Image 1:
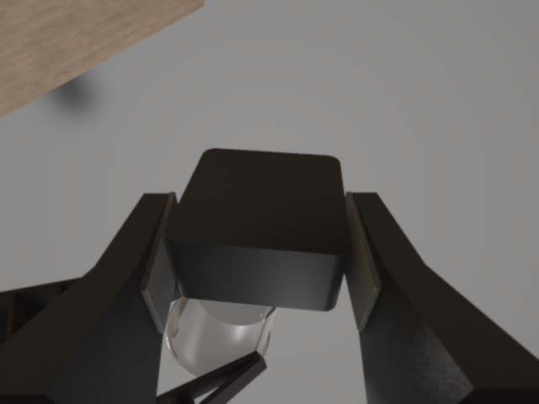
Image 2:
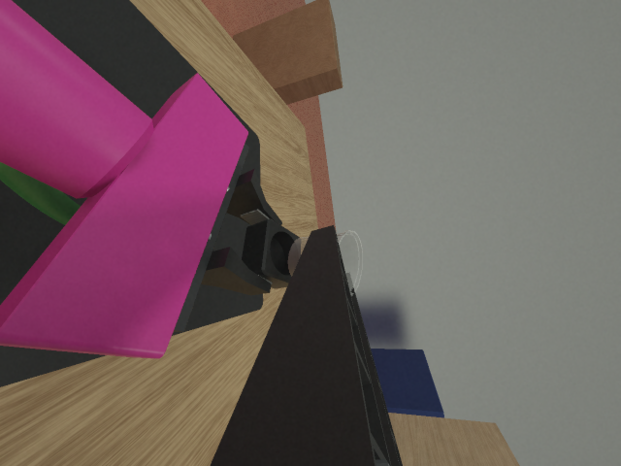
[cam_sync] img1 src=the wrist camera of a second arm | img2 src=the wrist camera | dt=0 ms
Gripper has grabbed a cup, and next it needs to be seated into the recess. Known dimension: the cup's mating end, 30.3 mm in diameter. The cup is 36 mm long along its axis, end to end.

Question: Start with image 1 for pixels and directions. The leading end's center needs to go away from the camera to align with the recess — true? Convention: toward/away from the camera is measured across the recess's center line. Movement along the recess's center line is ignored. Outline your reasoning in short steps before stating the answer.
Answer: Image 1: leading end at [238, 281], recess at [262, 249]
Image 2: leading end at [302, 259], recess at [285, 253]
Let g be the gap along the axis, d the offset away from image 1's camera, and s the offset to the right in image 1
s ≈ -8.0 mm
In image 1 it looks 10.6 mm out along the axis: 0.67 g - 0.74 d - 0.04 s = 10.6
In image 2 it looks 10.0 mm out along the axis: 0.79 g + 0.49 d + 0.37 s = 10.0
Solving: g = 16.0 mm, d = 0.6 mm
Final answer: no

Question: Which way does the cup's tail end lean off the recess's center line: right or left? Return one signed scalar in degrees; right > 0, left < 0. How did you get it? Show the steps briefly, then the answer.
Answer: Leading end at [238, 281]
30 mm back along its center line: [222, 321]
If it were straight, that would be at [241, 329]
The difference has a component of 19.5 px left
At about 2.55 px/mm, that's 19.5 / 2.55 = 7.6 mm
Its tail end leans asin(7.6 / 30) = 15° that way, so its leading end points right
Final answer: -15

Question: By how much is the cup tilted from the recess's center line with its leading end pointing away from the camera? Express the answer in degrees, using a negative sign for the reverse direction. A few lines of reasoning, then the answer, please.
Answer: Leading end at [238, 281]
30 mm back along its center line: [222, 321]
If it were straight, that would be at [241, 329]
The difference has a component of 6.9 px away from the camera
At about 2.35 px/mm, that's 6.9 / 2.35 = 2.9 mm
Its tail end leans asin(2.9 / 30) = 6° that way, so its leading end points towards the camera
Final answer: -6

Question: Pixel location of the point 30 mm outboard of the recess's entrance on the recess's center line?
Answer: [262, 306]

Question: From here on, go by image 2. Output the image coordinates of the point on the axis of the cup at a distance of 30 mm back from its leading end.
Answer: [341, 263]

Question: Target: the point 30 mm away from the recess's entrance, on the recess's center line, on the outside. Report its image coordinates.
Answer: [320, 244]

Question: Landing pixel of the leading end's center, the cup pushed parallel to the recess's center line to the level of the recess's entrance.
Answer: [284, 263]

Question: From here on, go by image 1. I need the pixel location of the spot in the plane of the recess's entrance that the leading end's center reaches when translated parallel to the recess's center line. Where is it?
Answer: [236, 249]
